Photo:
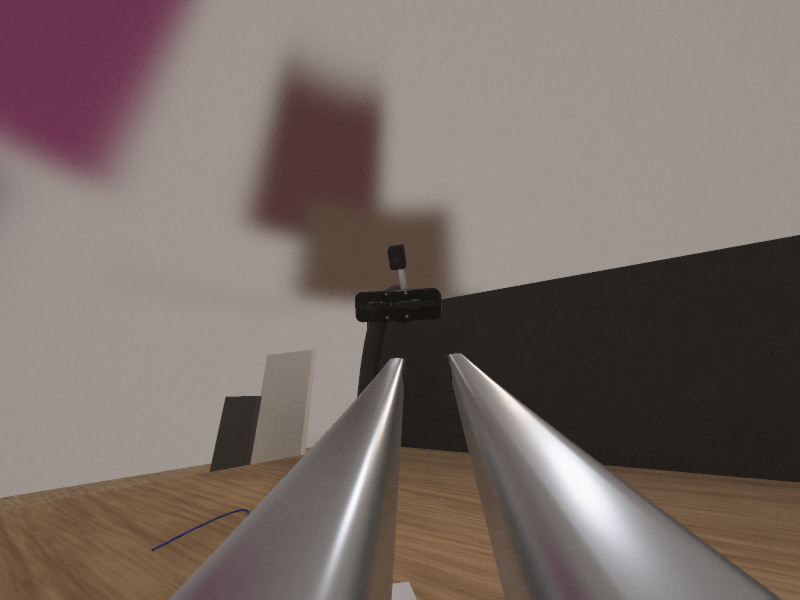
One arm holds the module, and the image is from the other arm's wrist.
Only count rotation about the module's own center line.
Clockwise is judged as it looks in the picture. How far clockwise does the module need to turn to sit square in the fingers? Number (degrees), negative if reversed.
-10

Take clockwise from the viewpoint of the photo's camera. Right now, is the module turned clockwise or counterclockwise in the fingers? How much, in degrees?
10 degrees clockwise
